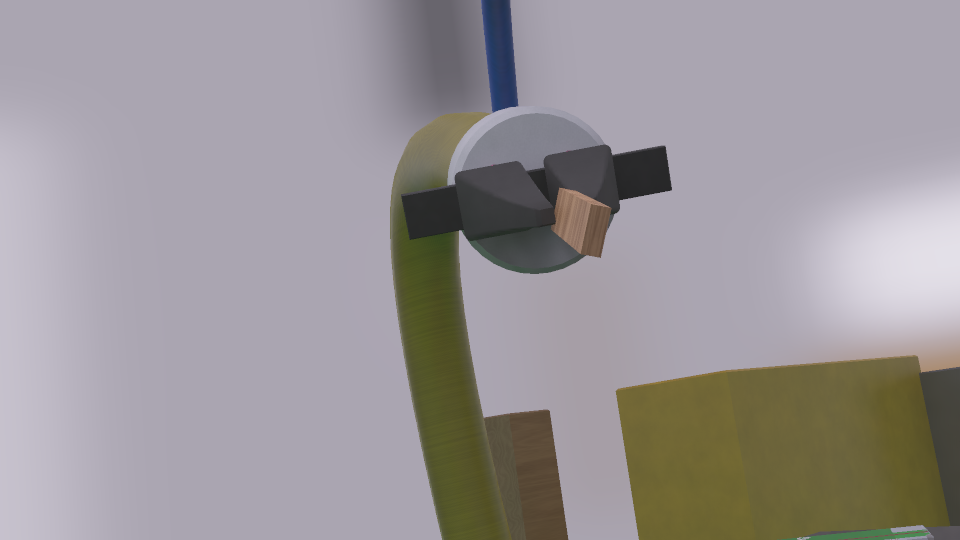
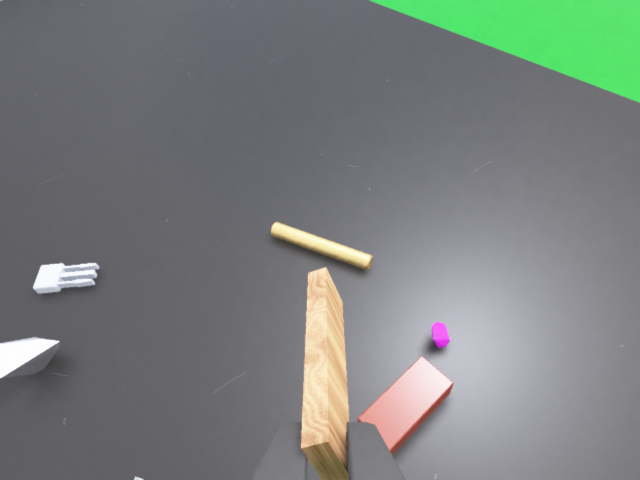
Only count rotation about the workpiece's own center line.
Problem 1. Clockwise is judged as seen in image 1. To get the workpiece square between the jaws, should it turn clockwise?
no

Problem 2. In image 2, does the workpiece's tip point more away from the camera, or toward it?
away
